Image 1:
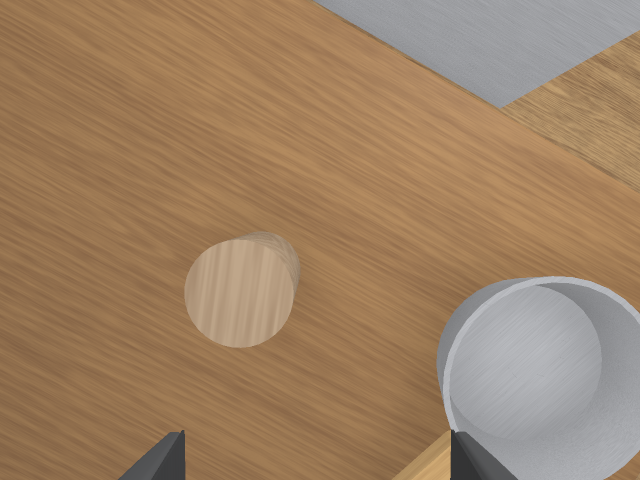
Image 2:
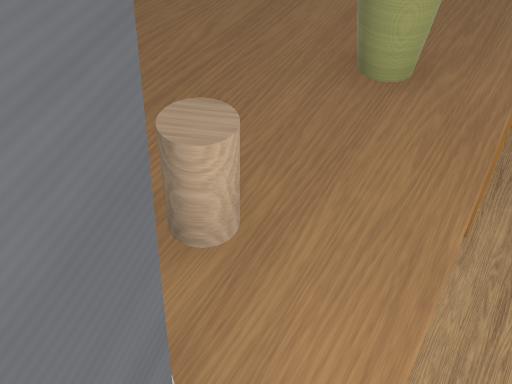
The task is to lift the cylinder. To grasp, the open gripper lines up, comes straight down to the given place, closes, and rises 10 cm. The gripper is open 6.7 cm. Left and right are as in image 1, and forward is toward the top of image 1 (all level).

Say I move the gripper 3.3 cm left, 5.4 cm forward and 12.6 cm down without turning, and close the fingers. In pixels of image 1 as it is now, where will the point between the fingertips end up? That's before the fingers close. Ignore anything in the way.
(254, 229)

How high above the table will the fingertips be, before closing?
5.2 cm

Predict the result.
It slips out as the fingers close.

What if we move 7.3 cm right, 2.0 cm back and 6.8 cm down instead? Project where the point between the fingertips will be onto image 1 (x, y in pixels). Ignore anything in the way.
(499, 419)
